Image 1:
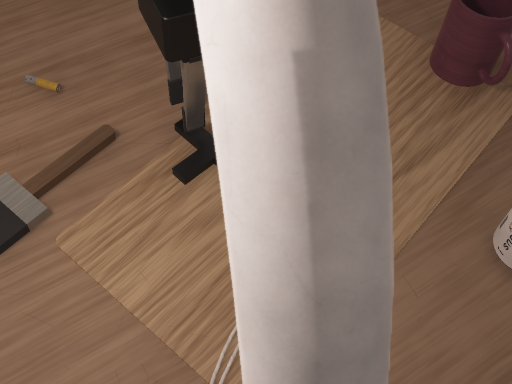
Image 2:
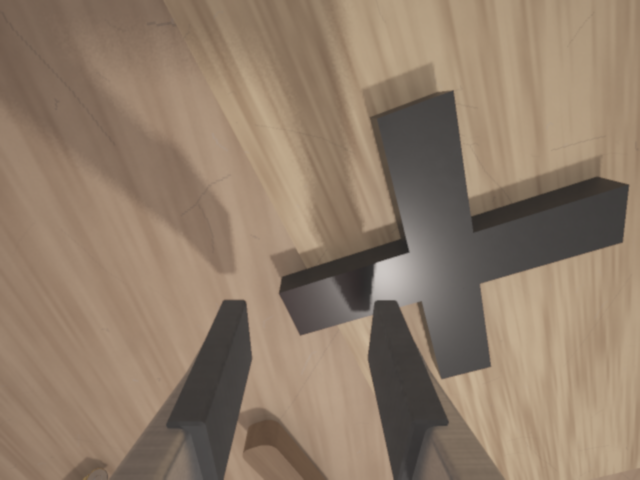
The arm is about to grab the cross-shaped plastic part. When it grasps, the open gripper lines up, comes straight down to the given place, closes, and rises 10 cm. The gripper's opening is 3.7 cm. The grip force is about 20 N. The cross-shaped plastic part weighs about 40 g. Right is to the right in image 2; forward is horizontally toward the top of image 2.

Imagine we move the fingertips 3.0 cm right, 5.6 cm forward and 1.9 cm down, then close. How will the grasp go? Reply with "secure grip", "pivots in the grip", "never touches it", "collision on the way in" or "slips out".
secure grip

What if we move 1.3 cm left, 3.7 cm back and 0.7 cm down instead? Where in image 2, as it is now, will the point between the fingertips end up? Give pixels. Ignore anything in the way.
(277, 392)

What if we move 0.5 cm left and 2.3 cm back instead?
(296, 383)

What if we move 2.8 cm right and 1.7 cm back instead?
(395, 369)
